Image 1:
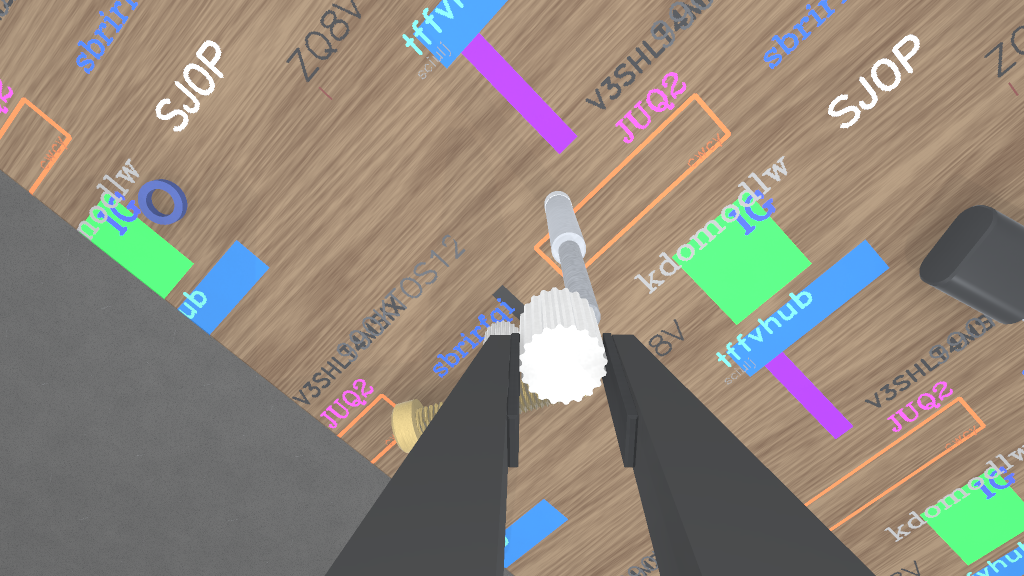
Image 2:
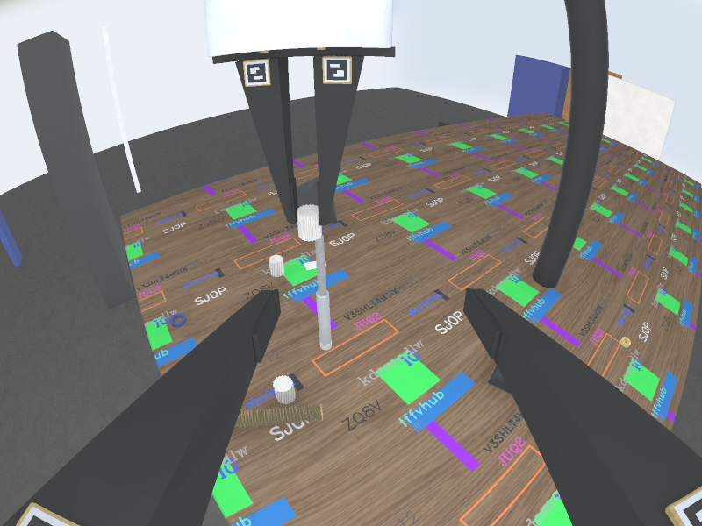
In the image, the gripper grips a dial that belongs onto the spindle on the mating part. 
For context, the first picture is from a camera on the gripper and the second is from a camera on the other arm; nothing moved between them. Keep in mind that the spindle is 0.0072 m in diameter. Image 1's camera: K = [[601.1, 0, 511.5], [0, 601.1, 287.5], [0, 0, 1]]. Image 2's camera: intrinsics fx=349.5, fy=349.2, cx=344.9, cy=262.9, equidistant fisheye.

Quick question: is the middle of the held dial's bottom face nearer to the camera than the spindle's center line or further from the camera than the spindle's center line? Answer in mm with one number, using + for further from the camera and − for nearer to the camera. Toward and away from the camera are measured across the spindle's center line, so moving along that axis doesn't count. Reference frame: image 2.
1.0
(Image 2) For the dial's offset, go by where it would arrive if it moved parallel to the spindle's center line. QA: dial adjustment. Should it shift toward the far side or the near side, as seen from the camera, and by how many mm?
Near side, 1.0 mm
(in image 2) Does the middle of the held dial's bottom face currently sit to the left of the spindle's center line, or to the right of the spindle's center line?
Left
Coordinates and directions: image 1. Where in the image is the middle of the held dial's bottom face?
(557, 323)
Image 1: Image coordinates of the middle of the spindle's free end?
(586, 319)
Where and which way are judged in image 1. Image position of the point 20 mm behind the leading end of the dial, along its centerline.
(562, 360)
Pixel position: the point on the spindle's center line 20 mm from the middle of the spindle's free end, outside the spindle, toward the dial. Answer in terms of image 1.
(595, 356)
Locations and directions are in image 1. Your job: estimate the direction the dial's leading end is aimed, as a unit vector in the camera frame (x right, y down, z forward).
[0.02, -0.33, 0.94]
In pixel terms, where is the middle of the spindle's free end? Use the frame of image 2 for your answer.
(319, 235)
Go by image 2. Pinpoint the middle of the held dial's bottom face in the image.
(310, 235)
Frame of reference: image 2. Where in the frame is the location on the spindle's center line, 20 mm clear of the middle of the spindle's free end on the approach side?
(317, 213)
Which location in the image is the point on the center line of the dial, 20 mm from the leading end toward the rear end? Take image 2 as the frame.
(308, 212)
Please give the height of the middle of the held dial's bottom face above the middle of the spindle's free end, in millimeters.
0.3 mm
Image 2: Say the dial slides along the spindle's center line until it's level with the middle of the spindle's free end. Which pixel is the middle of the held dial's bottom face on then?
(310, 235)
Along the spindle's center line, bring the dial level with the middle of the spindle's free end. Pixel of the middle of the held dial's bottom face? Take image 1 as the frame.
(557, 322)
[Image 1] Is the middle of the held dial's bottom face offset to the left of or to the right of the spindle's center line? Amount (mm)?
Left, 6.9 mm
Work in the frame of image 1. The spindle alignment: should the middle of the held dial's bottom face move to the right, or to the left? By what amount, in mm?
Right, 6.9 mm
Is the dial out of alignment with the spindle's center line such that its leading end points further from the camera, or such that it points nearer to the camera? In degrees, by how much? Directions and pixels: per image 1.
0 degrees
